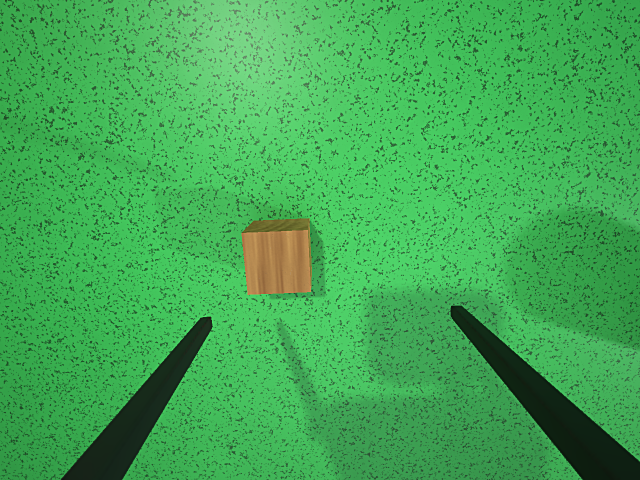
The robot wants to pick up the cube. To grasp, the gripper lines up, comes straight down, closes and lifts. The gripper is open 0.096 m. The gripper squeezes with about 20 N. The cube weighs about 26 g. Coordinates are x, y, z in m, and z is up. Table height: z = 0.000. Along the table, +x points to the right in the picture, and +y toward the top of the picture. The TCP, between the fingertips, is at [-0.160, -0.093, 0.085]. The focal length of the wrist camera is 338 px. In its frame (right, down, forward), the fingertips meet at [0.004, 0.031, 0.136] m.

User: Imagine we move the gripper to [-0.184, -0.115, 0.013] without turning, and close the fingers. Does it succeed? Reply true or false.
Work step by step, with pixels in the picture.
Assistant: Open fingertips: [211, 299] and [364, 292]
Their height above the table: 0.013 m
Way in: clear.
Between the pads: nothing. They close 0.008 m to the side of it.
Answer: false

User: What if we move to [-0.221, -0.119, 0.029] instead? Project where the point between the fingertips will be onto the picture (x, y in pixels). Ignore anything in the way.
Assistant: [221, 314]

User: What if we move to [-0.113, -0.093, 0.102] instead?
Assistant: [467, 338]
